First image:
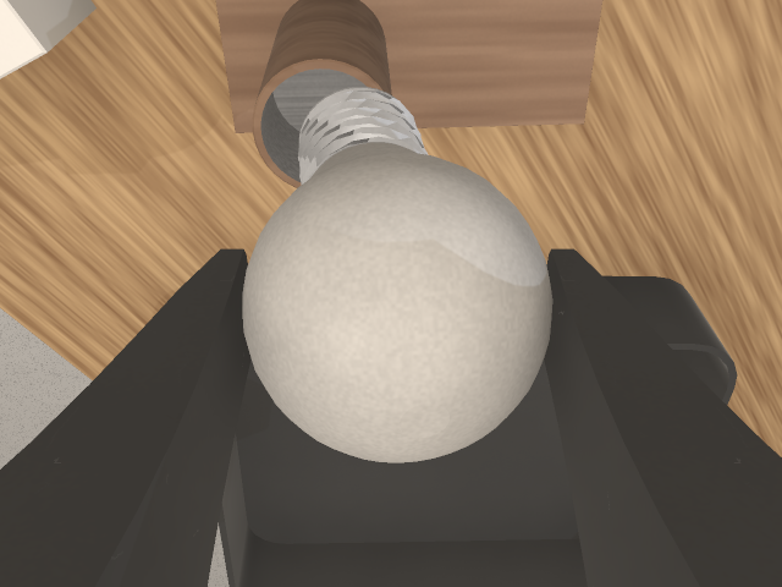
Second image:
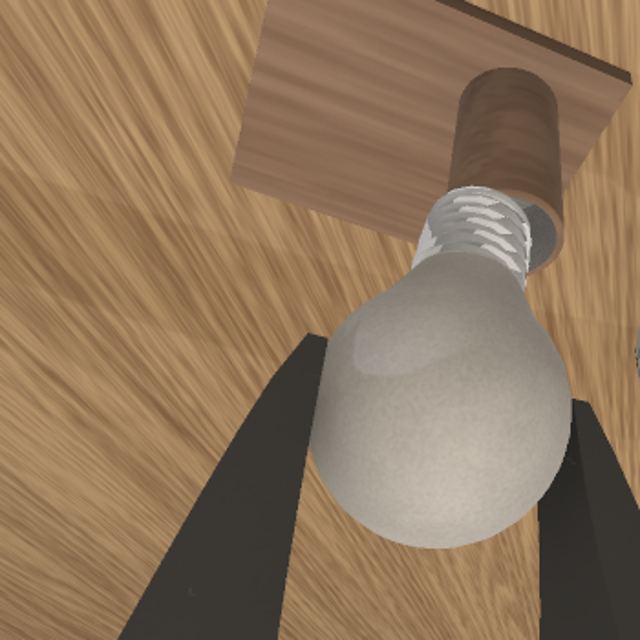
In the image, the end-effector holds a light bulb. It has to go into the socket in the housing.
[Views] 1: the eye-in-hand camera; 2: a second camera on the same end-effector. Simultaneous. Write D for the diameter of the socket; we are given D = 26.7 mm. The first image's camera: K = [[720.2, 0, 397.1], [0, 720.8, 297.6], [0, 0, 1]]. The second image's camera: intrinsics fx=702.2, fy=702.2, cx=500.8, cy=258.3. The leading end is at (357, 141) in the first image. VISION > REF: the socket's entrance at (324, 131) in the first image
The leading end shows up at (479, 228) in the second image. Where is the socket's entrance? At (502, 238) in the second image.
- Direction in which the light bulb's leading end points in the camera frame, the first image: [-0.15, -0.63, 0.76]
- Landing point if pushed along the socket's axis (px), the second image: (479, 224)
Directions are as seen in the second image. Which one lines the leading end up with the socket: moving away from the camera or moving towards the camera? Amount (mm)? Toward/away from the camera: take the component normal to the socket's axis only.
Away, 4.2 mm
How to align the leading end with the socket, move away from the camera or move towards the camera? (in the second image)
Away
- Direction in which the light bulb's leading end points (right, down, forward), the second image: [0.10, -0.62, 0.78]
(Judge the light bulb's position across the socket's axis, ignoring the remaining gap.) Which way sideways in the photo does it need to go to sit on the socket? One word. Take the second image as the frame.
right
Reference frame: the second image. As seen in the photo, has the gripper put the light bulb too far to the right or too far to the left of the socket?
It has put it too far to the left.
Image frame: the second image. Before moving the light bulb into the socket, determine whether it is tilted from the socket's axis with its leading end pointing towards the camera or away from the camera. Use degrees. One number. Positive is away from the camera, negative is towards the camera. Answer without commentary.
5.4
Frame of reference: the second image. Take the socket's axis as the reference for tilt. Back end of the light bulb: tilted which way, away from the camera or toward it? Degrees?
Toward the camera, 5.4°
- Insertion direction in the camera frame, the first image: [-0.05, -0.59, 0.81]
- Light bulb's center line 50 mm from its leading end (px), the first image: (392, 286)
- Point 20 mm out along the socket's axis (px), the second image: (500, 297)
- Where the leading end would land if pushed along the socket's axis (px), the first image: (357, 138)
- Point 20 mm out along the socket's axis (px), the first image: (320, 173)
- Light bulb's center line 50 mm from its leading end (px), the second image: (445, 386)
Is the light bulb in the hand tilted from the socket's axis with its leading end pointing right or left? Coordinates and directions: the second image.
Right
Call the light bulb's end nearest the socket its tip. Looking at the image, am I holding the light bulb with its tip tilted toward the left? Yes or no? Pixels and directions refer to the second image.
No
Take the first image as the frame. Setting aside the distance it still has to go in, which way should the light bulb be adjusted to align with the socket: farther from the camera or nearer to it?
Nearer
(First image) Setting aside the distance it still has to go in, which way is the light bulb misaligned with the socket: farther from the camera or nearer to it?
Farther
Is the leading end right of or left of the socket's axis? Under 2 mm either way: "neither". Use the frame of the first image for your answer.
Right
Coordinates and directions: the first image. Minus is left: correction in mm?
-7.1 mm
